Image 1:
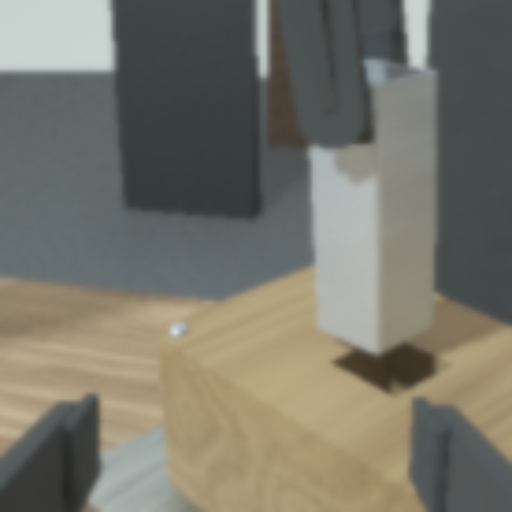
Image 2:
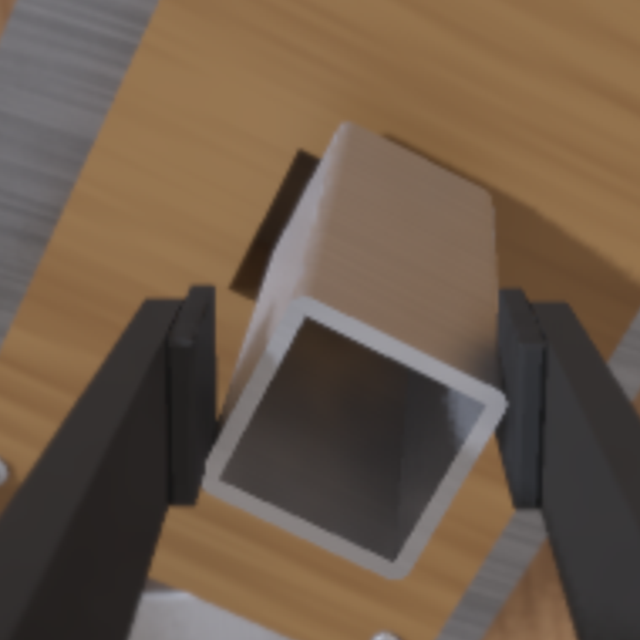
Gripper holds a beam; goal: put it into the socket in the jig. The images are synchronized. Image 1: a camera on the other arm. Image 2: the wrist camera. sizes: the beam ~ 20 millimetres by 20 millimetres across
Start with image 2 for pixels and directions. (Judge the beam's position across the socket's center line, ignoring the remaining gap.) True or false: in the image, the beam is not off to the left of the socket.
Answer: True
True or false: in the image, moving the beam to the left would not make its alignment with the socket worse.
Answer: True
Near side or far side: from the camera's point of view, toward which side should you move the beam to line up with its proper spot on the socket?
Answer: Far side
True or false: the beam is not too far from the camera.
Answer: True
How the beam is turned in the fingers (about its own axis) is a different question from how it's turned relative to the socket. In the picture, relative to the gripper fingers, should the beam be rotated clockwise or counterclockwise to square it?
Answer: It should be rotated counterclockwise.
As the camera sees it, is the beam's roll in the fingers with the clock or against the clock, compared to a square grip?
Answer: with the clock
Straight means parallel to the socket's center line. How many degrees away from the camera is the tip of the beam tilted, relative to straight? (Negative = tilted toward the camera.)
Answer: 3°
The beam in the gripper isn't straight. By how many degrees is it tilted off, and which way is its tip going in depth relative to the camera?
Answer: 3°, tip away from the camera
